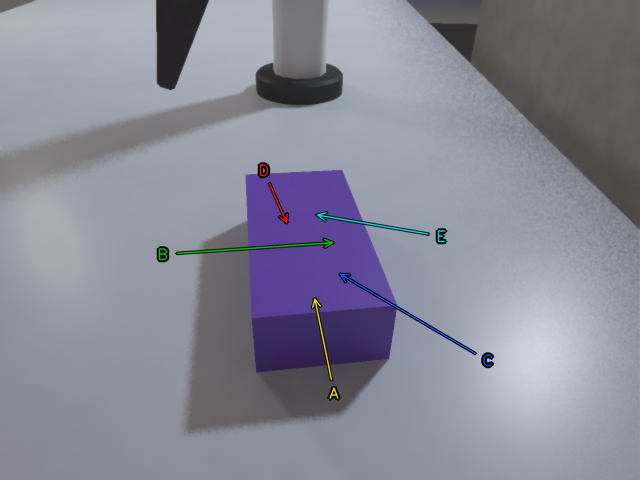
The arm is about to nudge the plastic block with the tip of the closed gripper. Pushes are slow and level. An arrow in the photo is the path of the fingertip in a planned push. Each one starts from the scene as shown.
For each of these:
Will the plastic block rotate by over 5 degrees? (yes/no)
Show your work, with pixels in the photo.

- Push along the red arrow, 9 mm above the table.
Center of mass: (306, 253)
Path: (269, 183) to (286, 222)
Looking along the push, its line passes 1 mm right of the center of mass.
That leaves almost no lever to turn it.
Answer: no

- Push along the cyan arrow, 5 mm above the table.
Center of mass: (306, 253)
Path: (428, 233) to (317, 215)
Looking along the push, its line passes 52 mm right of the center of mass.
Pushing on the right turns it counterclockwise.
Answer: yes
